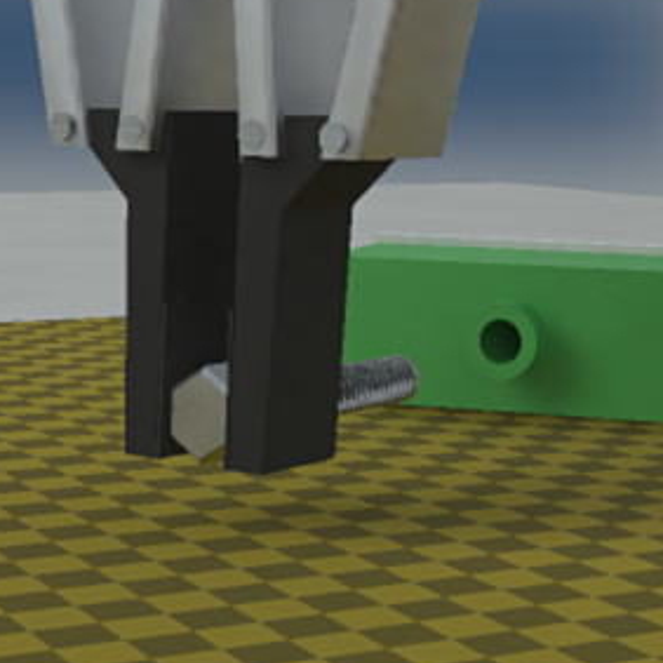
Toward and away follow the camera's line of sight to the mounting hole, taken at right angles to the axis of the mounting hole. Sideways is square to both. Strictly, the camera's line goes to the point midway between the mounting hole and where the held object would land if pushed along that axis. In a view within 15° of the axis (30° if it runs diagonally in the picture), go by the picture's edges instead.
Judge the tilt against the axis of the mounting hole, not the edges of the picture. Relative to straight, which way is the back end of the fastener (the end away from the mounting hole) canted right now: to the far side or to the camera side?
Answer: Far side
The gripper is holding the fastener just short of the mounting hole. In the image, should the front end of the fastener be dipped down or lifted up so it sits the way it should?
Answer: up
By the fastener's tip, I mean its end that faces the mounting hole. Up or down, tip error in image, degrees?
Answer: Down 7°
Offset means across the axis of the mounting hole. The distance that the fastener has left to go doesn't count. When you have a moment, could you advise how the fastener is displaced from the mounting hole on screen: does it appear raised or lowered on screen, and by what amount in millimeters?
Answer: Raised, 0.7 mm
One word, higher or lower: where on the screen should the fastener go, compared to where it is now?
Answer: lower
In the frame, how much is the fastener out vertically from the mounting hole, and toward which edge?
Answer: 0.7 mm, toward the top edge
